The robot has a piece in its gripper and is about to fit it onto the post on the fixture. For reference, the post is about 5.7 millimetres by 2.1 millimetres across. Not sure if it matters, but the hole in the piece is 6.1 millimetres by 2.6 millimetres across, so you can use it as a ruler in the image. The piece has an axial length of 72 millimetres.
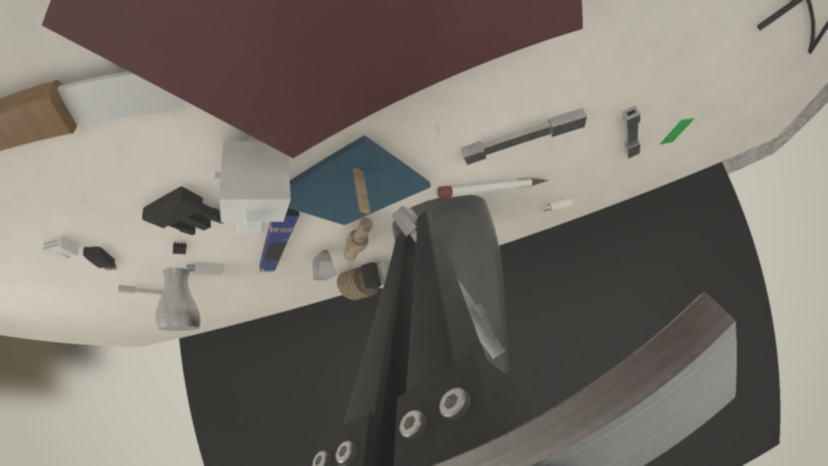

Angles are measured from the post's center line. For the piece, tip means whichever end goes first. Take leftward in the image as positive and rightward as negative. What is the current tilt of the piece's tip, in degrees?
21°

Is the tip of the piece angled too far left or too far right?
Too far left

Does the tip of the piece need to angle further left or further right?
Further right

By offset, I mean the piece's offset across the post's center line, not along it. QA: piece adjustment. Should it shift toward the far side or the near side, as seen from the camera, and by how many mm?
Far side, 9.4 mm

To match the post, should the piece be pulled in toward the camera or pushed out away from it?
Pushed out

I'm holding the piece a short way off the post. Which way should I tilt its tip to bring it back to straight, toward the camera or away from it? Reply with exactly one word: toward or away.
toward

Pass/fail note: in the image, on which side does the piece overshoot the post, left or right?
Right
